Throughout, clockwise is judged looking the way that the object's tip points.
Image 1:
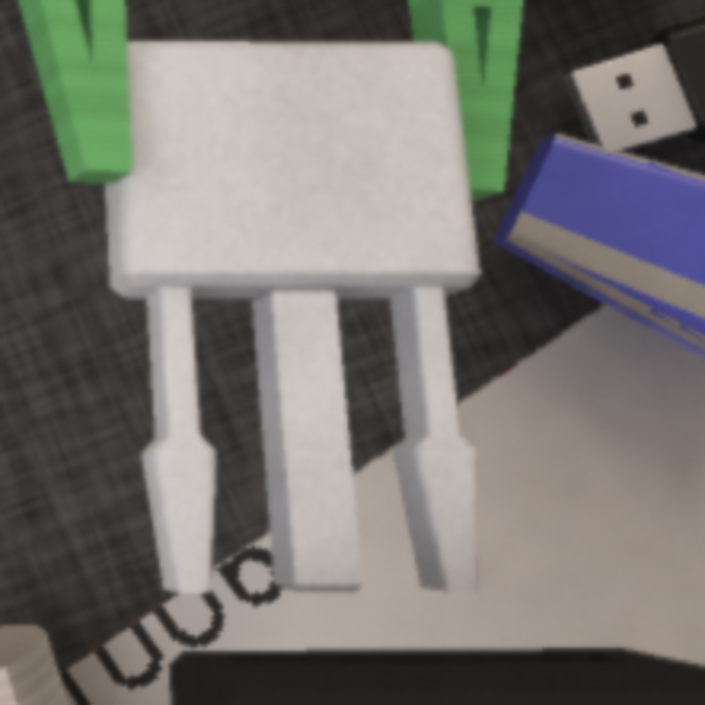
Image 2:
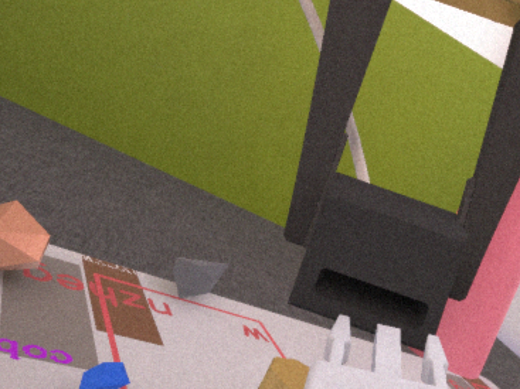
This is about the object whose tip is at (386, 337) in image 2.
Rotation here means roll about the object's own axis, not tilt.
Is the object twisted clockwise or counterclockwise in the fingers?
Clockwise
